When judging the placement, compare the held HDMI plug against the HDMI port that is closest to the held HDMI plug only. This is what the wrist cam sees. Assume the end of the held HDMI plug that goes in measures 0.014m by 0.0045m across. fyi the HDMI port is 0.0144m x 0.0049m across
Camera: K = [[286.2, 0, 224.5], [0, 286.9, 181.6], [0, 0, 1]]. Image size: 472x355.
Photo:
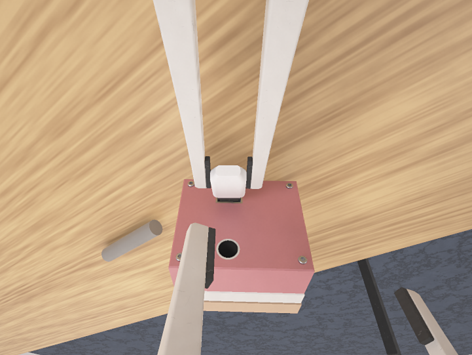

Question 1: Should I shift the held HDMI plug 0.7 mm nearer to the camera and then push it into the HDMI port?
Not yet. That move goes the wrong way. Swing the held HDMI plug's back end 21 degrees further from the camera, pivoting on its tip. Shift the held HDMI plug 0.7 mm further from the camera. Then push it straight in.
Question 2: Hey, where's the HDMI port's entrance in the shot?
[229, 198]
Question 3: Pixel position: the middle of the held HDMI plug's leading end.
[229, 196]
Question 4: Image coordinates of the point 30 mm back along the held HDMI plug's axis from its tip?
[228, 176]
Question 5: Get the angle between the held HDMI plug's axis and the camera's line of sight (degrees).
20 degrees
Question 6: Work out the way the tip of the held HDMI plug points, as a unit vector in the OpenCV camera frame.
[0.03, 0.38, 0.92]
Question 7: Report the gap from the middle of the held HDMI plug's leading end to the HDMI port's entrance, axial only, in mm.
3.3 mm
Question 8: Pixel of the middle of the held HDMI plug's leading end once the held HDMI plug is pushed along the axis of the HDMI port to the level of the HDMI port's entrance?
[229, 199]
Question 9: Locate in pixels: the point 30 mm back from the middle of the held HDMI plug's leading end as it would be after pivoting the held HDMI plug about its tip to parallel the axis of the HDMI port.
[229, 158]
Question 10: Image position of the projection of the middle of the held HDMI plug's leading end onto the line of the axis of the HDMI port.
[229, 195]
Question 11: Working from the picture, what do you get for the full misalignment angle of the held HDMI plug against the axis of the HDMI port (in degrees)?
21 degrees
